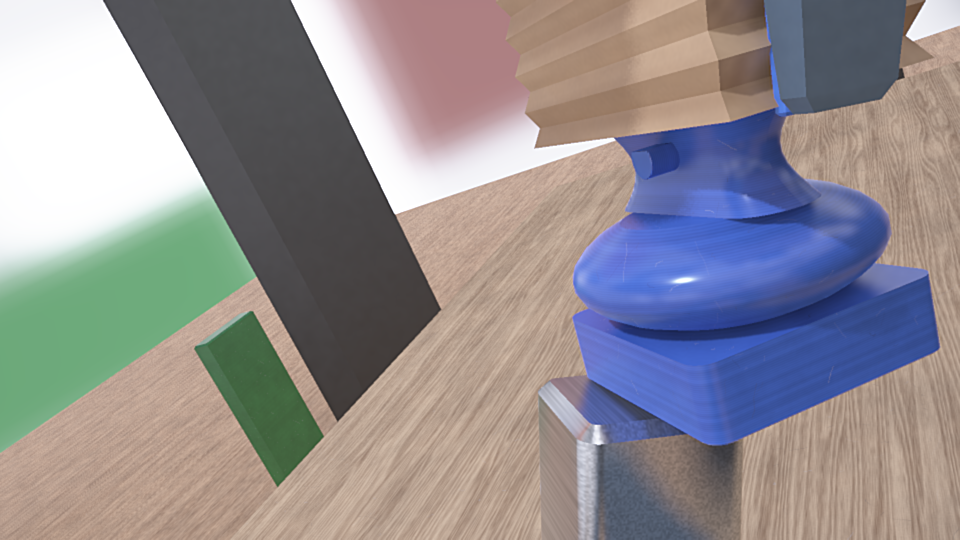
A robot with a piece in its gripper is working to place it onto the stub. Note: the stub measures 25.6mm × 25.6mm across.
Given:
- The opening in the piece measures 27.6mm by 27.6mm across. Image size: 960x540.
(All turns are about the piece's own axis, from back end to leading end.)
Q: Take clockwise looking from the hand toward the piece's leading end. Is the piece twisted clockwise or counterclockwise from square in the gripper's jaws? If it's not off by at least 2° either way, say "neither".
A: Counterclockwise
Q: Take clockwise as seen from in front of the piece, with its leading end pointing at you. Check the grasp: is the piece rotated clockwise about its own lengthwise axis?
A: Yes
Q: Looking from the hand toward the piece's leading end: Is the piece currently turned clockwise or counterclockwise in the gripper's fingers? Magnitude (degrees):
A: Counterclockwise, 7°
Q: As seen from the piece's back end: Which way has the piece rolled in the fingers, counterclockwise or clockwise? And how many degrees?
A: Counterclockwise, 7°
